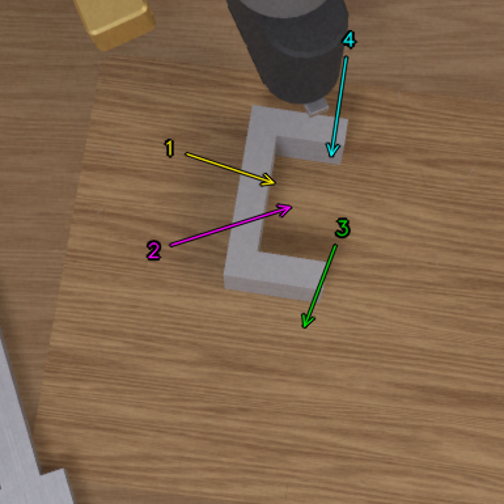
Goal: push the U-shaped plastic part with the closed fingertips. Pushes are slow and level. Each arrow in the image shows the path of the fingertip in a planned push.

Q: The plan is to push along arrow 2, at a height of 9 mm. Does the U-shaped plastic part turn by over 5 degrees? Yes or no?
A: Yes
